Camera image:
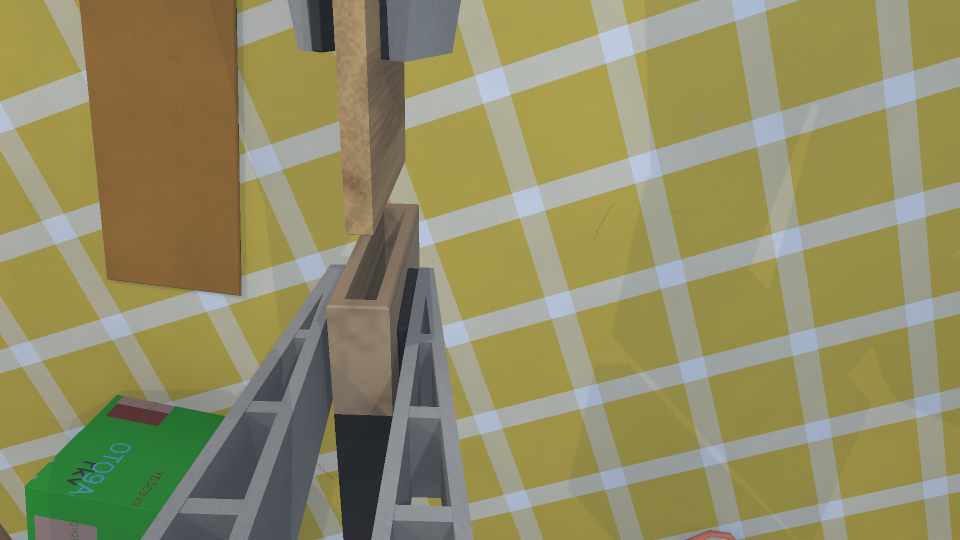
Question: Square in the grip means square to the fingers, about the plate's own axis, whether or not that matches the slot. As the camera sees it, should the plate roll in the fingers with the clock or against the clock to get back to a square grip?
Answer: with the clock

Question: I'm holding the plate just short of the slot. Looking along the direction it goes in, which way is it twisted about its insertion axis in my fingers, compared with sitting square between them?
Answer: Counterclockwise

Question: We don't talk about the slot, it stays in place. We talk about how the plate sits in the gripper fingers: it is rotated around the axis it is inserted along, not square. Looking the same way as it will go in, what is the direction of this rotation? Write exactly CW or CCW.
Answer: CCW

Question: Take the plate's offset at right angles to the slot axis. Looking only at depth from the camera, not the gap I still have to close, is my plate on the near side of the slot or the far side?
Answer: It's on the far side.

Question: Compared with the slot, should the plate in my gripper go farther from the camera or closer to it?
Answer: It should go closer to the camera.
